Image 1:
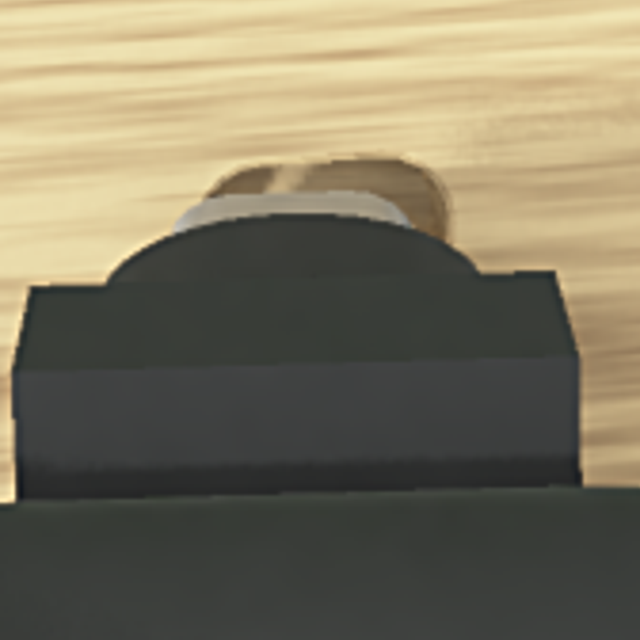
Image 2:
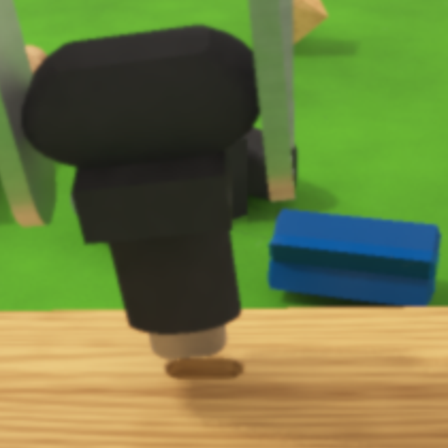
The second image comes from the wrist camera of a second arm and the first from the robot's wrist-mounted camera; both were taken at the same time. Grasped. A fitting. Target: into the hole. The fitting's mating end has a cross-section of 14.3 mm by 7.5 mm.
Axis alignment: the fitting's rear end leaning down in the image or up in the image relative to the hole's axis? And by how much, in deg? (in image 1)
Down, 10°
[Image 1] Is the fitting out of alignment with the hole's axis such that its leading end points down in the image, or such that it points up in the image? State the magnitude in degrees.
Up, 10°
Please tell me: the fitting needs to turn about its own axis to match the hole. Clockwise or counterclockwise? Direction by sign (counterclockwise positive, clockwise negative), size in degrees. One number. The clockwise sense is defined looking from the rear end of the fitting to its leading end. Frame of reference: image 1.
+1
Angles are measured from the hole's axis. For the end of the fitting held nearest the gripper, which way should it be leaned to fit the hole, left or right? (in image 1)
right
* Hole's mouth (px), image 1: [325, 229]
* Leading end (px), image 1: [291, 253]
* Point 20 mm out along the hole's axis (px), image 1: [374, 291]
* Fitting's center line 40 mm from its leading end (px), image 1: [301, 581]
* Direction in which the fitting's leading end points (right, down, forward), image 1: [0.00, -0.13, 0.99]
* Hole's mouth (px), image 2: [204, 367]
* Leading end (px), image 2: [189, 344]
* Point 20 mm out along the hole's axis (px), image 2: [202, 273]
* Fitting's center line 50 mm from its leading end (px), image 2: [142, 104]
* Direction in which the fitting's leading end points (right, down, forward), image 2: [0.16, 0.74, 0.66]
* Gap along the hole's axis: 5.2 mm
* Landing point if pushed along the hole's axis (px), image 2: [190, 368]
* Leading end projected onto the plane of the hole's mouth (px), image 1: [281, 238]
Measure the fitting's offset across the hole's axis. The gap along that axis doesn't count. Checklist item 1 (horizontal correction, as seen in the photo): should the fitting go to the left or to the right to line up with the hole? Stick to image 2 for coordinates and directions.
Right
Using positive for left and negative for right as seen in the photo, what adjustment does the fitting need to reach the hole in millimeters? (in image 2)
-2.6 mm
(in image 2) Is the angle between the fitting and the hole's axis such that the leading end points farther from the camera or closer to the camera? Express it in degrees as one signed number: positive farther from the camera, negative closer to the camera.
+10
